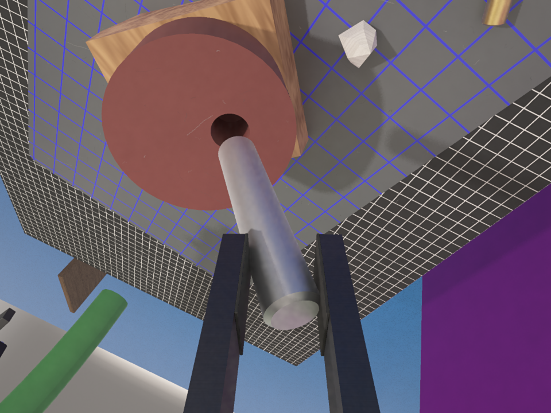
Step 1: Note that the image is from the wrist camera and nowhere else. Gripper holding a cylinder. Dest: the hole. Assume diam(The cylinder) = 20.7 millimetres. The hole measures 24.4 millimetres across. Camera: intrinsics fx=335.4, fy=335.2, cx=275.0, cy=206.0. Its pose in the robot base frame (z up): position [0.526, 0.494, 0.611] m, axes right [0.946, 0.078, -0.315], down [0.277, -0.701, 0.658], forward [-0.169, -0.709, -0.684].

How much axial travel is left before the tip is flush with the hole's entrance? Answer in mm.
30.6 mm

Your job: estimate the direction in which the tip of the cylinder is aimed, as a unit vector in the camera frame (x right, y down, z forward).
[-0.27, -0.64, 0.72]

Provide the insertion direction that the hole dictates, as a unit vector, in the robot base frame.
[-0.40, -0.13, -0.91]

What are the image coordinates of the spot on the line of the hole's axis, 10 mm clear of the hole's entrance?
(230, 139)

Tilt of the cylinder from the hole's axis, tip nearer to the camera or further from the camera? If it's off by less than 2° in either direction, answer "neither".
Nearer

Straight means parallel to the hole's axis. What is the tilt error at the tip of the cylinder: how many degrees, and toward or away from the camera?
2.6° toward the camera

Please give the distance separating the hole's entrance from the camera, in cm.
21.7 cm

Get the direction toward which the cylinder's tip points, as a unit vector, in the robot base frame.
[-0.55, -0.08, -0.83]

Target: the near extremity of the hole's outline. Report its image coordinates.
(230, 113)

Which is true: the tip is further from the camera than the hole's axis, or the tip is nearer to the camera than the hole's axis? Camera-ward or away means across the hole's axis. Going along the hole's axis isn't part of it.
Nearer

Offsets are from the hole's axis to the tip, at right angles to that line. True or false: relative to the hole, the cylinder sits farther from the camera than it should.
False

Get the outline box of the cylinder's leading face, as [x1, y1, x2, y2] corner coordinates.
[221, 137, 251, 163]

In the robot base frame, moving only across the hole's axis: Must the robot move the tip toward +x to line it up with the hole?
No

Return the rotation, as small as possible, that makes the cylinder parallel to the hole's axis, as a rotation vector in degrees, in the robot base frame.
[-2, -10, 2]

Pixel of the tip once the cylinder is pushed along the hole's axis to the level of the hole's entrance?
(235, 127)

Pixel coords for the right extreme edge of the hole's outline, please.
(249, 132)

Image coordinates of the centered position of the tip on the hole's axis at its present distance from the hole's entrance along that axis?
(230, 156)

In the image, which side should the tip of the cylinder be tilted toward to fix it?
Right

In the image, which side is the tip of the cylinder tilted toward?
Left

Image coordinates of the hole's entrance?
(230, 132)

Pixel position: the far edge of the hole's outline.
(230, 149)

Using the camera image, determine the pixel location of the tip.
(236, 151)

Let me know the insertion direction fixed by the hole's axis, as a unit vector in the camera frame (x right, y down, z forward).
[-0.10, -0.62, 0.78]

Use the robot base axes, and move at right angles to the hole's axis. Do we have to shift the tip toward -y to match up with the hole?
Yes

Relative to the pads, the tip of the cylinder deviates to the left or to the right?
Left
